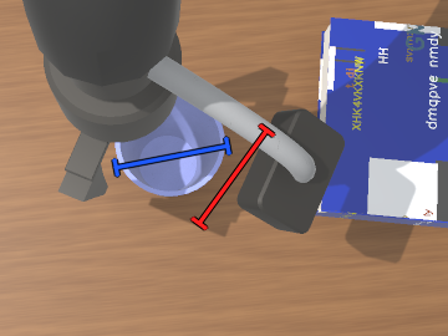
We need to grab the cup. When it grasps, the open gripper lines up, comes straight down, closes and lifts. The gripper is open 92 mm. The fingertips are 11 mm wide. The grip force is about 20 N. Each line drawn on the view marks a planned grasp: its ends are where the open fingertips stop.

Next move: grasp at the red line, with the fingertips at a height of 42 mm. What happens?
The fingers miss it, and close on air.
